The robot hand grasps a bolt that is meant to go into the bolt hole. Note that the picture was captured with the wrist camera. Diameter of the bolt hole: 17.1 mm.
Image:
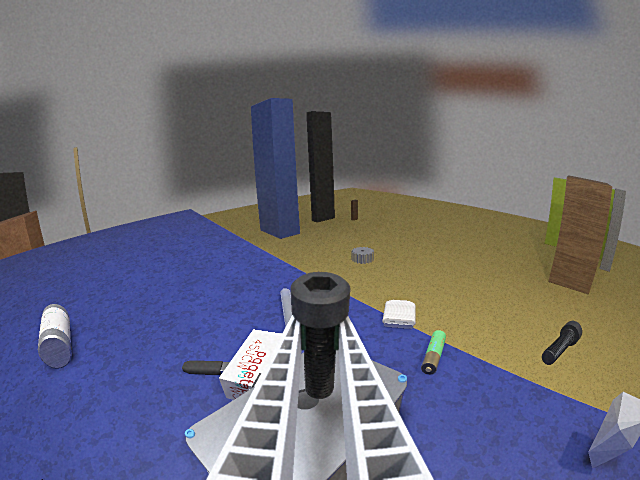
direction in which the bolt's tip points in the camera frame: [-0.01, 0.93, 0.37]
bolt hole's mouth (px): (305, 399)
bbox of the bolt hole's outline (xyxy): [291, 389, 319, 409]
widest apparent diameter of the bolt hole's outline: 28 px
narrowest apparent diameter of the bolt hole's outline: 20 px

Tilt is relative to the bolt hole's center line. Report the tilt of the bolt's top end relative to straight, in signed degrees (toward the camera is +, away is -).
+3°

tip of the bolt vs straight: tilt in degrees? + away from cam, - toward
+3°
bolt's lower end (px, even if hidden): (319, 388)

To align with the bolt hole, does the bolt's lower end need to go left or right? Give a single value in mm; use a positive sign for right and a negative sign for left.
-9

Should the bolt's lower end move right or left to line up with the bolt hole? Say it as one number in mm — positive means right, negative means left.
-9
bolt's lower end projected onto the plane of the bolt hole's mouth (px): (320, 408)
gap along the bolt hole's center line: 18 mm

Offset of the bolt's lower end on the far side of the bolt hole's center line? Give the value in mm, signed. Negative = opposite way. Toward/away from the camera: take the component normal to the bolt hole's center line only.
-8

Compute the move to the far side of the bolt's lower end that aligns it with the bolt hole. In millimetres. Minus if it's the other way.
8
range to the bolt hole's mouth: 18.1 cm
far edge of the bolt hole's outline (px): (304, 389)

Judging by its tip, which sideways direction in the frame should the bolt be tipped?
Right
